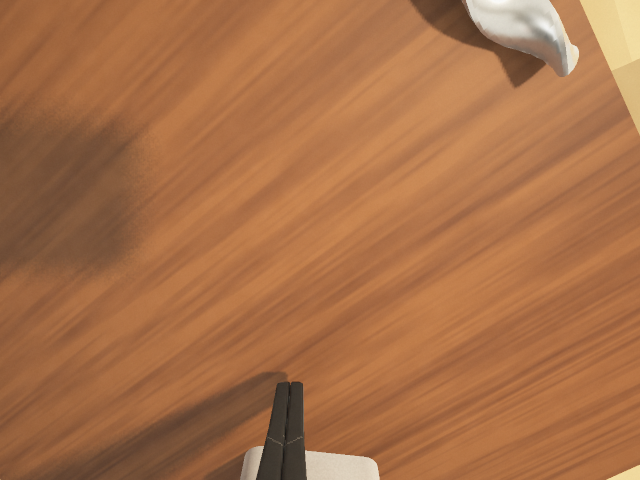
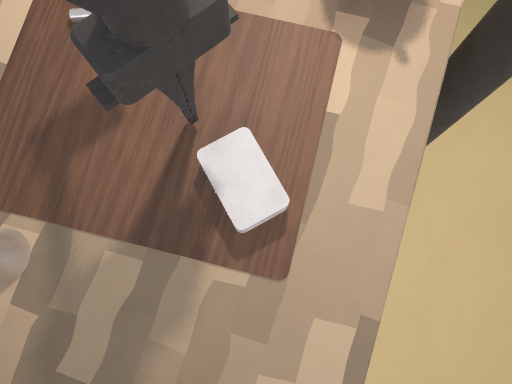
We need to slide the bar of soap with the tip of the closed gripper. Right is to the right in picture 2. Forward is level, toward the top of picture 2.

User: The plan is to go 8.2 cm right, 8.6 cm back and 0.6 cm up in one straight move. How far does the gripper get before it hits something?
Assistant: About 3.1 cm
